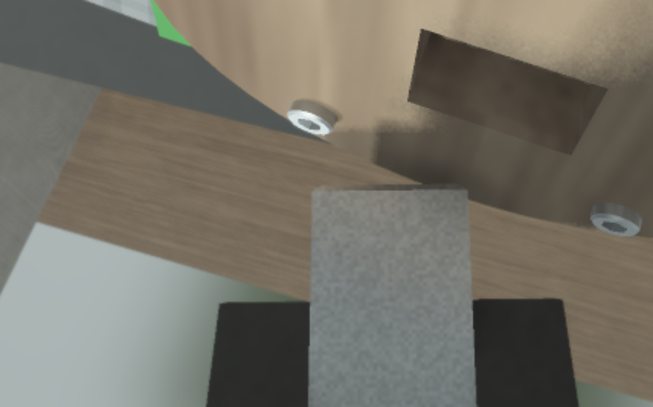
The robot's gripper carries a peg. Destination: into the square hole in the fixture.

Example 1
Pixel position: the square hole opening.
x=500, y=95
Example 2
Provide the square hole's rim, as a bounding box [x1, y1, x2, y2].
[407, 28, 608, 155]
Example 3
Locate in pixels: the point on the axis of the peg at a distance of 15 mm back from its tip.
x=391, y=329
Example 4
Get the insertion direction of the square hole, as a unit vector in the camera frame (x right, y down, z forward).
[0.31, -0.82, 0.48]
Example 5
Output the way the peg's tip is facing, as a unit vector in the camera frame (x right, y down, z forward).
[-0.01, -0.89, 0.45]
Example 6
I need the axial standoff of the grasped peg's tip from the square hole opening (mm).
4.4
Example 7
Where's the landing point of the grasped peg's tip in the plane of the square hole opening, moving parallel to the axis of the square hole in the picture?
x=401, y=170
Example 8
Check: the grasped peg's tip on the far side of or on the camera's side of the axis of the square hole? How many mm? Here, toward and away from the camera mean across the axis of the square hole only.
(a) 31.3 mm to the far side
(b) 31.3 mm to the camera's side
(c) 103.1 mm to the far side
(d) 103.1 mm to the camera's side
a
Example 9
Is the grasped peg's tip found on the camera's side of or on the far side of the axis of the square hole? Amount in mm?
31.3 mm to the far side
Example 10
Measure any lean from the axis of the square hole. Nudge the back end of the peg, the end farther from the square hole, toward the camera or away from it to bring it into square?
Toward the camera
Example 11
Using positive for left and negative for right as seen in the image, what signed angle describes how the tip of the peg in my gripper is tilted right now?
19°
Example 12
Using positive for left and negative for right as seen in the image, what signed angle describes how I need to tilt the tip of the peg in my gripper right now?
-19°
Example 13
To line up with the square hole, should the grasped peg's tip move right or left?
right
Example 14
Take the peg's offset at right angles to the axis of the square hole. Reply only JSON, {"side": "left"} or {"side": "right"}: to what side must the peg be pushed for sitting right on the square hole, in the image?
{"side": "right"}
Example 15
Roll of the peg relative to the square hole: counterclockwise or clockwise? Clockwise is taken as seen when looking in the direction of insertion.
counterclockwise
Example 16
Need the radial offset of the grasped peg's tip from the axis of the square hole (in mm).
32.2
